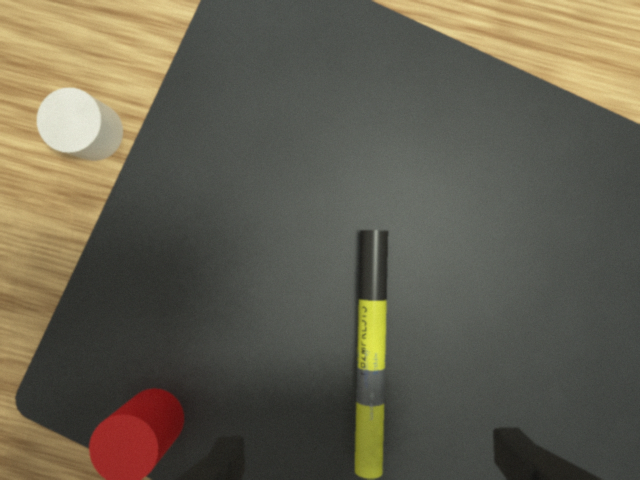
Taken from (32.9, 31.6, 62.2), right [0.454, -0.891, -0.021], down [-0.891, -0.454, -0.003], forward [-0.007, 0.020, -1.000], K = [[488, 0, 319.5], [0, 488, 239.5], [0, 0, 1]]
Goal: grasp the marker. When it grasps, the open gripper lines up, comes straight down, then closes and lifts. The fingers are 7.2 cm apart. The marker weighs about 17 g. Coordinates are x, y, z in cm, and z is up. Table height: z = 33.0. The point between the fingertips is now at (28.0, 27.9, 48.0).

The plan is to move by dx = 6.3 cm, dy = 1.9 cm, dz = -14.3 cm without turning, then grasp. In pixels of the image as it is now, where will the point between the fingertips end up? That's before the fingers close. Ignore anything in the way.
(369, 233)

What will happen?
It's held firmly, and lifts cleanly.
